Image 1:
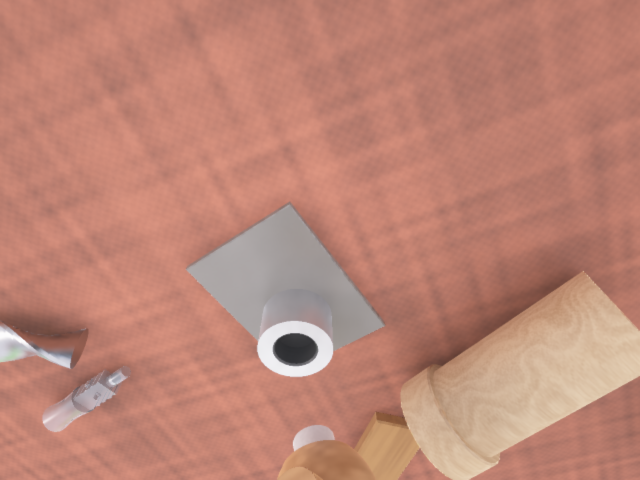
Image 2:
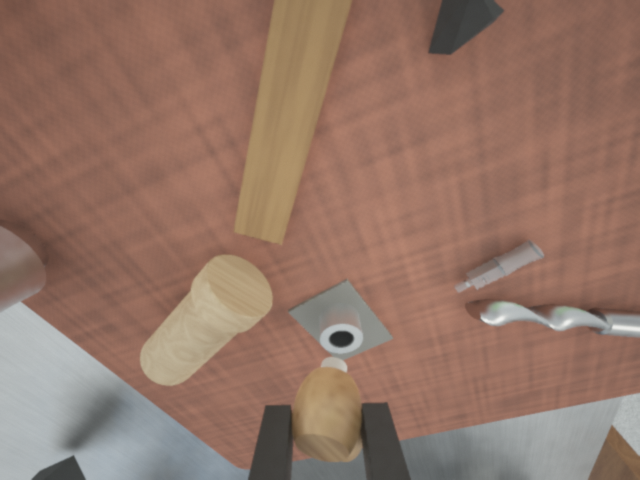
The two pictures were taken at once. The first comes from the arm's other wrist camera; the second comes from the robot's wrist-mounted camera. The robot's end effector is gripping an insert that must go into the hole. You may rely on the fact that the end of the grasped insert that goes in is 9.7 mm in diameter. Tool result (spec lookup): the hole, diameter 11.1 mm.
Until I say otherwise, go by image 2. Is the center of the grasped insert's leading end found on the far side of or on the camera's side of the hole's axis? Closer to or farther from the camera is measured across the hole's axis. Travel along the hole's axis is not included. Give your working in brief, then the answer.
Image 2: tip at [334, 365], hole at [341, 339]
Image 1: tip at [313, 438], hole at [295, 350]
Let g be the gap along the axis, d the offset away from image 2's camera, and s the offset to the right in image 2
s ≈ -3.9 mm
In image 2 it looks 9.0 mm out along the axis: 0.77 g + 0.64 d + 0.01 s = 9.0
In image 1 it looks 19.9 mm out along the axis: 0.7 g - 0.7 d + 0.11 s = 19.9
Solving: g = 19.6 mm, d = -9.4 mm
Answer: Camera's side
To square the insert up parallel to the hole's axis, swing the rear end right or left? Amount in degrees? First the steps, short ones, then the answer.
Tip at [334, 365]
20 mm back along its center line: [325, 420]
If it were straight, that would be at [338, 421]
The difference has a component of 12.3 px left
At about 3.11 px/mm, that's 12.3 / 3.11 = 4.0 mm
Its rear end leans asin(4.0 / 20) = 12° that way, so its tip points right
Answer: Right, 12 deg
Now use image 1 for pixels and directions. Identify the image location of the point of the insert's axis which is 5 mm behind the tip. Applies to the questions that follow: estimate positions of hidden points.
[317, 457]
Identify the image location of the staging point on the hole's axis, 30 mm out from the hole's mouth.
[289, 456]
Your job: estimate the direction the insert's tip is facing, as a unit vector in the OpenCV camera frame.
[-0.20, -0.49, 0.85]
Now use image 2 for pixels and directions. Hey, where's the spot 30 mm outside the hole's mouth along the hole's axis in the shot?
[348, 405]
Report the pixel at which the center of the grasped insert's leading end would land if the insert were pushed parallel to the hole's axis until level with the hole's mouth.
[331, 325]
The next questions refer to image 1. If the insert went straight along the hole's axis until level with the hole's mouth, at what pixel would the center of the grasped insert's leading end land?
[313, 374]
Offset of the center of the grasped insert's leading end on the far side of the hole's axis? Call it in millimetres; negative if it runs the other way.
8.8
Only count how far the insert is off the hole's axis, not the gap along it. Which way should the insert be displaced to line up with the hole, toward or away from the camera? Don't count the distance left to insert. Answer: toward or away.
toward
